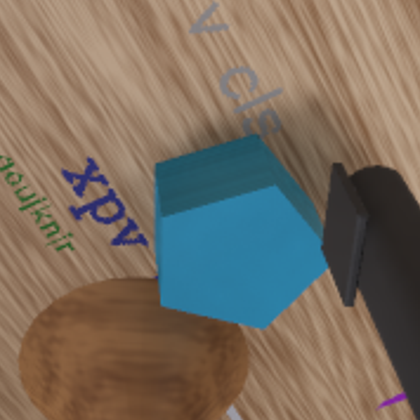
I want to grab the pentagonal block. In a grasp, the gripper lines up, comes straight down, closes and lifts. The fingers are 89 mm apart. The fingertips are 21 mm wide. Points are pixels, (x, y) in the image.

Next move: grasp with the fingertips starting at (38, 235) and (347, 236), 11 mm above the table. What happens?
It's held firmly, and lifts cleanly.
